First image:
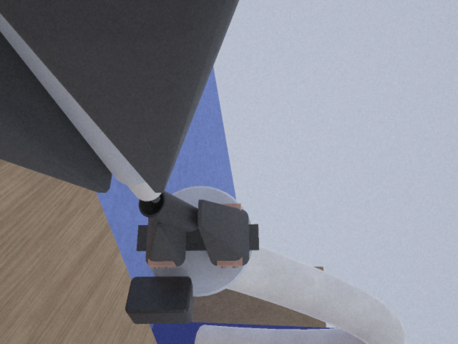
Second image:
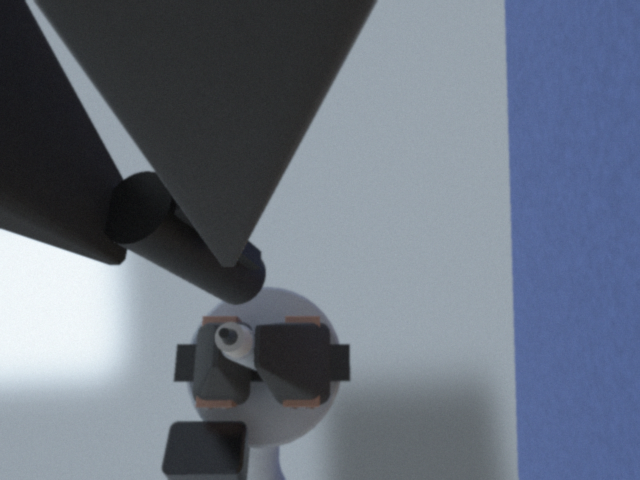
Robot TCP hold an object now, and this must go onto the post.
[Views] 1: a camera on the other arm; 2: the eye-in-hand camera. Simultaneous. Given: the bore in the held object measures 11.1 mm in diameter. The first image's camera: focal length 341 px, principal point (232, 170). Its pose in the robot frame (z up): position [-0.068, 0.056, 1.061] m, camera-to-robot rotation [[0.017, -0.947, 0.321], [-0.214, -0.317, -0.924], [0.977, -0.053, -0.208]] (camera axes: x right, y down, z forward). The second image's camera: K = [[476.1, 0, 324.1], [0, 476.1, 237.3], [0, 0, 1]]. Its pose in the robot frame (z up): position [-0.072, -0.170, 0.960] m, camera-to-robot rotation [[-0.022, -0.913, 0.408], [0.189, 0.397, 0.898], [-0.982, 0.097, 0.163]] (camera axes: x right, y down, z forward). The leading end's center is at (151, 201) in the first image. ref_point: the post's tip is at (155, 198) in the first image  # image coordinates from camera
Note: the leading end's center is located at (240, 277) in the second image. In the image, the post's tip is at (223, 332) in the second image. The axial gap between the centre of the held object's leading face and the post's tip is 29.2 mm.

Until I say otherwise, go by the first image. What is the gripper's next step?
Tilt the object's tail end 19° left and 5° down in the image, pivoting on its leading end. Shift the object 8 mm right and 9 mm down in the image. Then push it straight on.
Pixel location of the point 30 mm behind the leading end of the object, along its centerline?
(183, 216)
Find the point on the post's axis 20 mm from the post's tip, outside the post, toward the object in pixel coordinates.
(166, 216)
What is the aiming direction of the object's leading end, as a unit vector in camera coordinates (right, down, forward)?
[-0.32, -0.32, -0.89]
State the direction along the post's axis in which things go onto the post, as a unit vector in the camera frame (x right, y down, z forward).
[0.00, -0.42, -0.91]
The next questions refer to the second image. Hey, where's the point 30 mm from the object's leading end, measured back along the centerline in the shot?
(163, 225)
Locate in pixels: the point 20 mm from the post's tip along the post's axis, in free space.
(209, 322)
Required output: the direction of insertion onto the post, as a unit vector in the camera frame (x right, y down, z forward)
[-0.03, 0.31, 0.95]
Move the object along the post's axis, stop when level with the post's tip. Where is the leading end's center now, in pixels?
(254, 301)
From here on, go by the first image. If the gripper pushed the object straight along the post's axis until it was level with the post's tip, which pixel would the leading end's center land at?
(133, 173)
